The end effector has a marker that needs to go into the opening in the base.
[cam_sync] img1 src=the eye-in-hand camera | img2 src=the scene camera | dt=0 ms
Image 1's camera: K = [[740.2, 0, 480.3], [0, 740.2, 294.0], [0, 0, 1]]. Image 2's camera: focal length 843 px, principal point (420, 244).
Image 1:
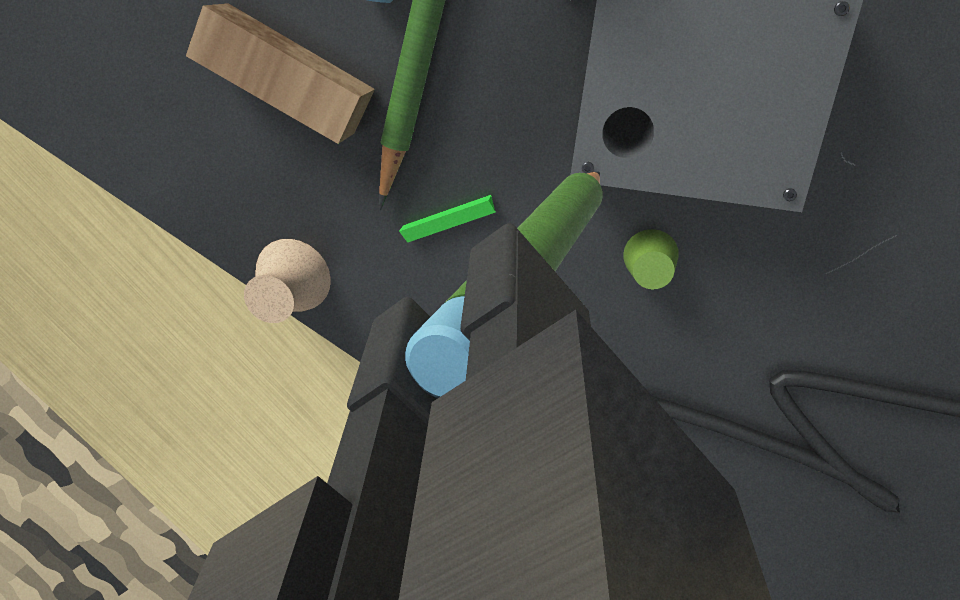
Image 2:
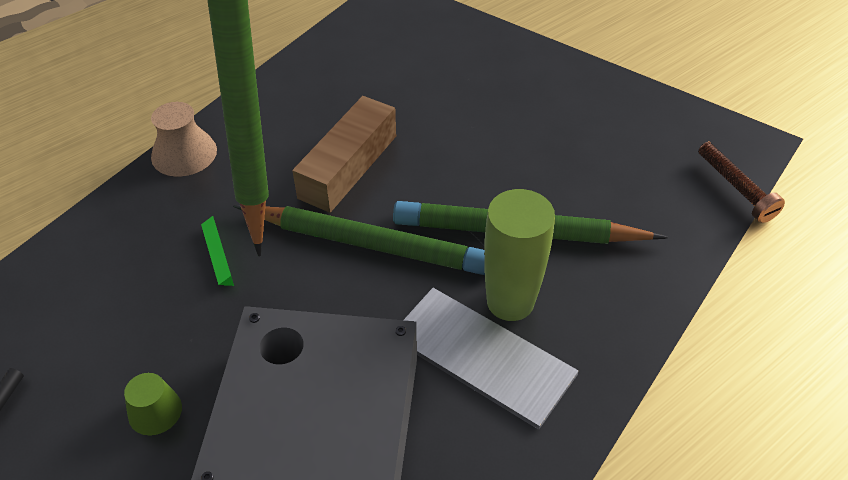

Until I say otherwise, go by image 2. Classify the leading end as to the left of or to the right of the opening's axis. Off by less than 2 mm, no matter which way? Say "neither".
neither
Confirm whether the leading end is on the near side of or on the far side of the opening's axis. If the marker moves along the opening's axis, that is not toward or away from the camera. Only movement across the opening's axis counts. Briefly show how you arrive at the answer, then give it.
Leading end at (259, 255), opening at (281, 345)
Gap along the axis ≈ 43.0 mm
Pushed straight in, it lands at (276, 325)
Its miss has a component of 21.2 px to the far side
Scale that way ≈ 2.09 px/mm
Offset = 21.2 / 2.09 = 10.1 mm
Answer: Far side
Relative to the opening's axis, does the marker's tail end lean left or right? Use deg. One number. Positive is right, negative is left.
5
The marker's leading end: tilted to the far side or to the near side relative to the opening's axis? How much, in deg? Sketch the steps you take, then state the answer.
If it were straight, the marker would be seen about 41° from end-on
It's seen about 49° from end-on
Its tail end leans 49 - 41 = 8° to the far side, so its leading end points to the near side
Answer: Near side, 8°
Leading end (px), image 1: (597, 173)
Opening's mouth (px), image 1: (628, 133)
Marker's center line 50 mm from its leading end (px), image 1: (561, 218)
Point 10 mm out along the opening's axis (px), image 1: (629, 139)
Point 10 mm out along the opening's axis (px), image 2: (278, 330)
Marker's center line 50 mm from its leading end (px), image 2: (244, 136)
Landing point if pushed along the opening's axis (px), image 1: (598, 141)
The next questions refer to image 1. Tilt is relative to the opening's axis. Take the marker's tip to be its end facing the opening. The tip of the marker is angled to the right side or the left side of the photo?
It is angled to the right side.
